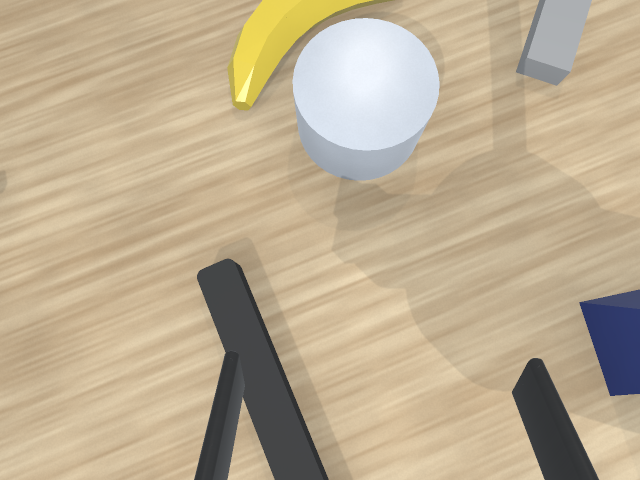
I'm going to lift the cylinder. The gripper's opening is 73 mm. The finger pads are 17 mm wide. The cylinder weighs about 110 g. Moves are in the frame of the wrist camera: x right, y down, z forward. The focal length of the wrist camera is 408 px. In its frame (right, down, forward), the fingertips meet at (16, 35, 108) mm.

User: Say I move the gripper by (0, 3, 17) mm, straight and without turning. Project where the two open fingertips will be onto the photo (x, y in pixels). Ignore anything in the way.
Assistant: (253, 363) and (492, 368)

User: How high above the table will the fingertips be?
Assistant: 72 mm

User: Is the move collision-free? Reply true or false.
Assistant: true

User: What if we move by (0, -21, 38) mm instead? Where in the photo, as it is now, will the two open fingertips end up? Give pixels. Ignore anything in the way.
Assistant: (262, 277) and (467, 281)

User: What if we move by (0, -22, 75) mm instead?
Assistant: (274, 267) and (437, 271)
